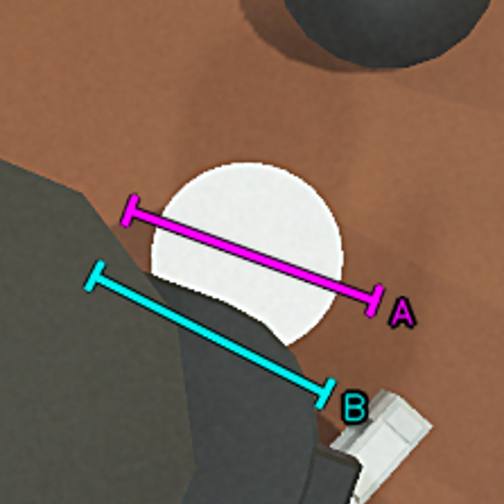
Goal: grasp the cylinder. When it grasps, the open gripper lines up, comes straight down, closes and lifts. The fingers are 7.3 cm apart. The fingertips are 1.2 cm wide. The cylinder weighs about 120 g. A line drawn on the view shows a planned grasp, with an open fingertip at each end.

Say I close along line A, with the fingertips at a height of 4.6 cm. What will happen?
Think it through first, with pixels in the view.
Open fingertips: [129, 210] and [374, 301]
Way in: clear.
The fingers overlap it by 1.6 cm from their tips.
Width at the pads: 5.1 cm
Once gripped, the pads press on it head-on.
Weight: about 120 g
Center of mass: [247, 262], 0.2 cm horizontally from the middle of where it's gripped
The pads can hold that.
Answer: It's held firmly, and lifts cleanly.
